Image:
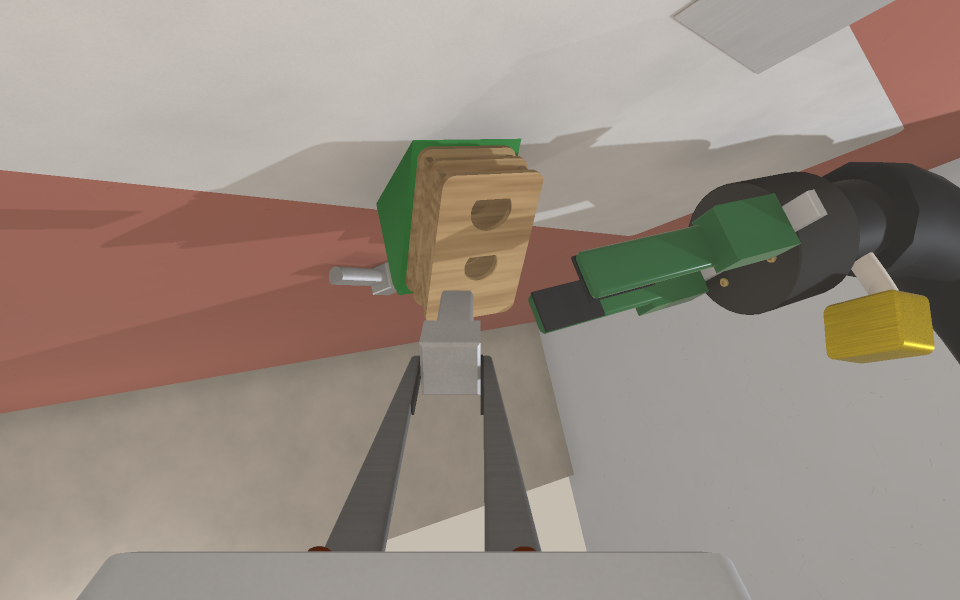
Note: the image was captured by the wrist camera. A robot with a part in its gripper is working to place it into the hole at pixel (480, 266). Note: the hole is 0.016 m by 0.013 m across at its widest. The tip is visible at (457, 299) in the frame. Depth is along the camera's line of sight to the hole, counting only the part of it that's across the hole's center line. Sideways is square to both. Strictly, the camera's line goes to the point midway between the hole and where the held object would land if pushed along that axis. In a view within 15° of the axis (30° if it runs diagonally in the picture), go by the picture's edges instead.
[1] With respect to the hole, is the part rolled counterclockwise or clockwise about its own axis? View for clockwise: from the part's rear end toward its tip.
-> Counterclockwise

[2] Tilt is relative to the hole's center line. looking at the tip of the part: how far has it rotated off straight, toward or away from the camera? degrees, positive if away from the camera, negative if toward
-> +27°

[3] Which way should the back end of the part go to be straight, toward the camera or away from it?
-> Away from the camera, by 27°.

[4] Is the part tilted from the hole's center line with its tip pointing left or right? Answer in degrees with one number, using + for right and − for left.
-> +13

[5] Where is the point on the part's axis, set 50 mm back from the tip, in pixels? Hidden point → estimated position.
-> (451, 356)

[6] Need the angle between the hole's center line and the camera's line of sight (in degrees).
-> 44 degrees

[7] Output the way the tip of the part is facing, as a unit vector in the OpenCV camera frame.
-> [0.00, -0.39, 0.92]

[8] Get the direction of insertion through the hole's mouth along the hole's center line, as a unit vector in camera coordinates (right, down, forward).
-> [-0.42, -0.59, 0.69]

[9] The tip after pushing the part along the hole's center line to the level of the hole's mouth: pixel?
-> (444, 280)

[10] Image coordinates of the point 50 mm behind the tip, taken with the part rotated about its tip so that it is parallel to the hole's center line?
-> (511, 380)
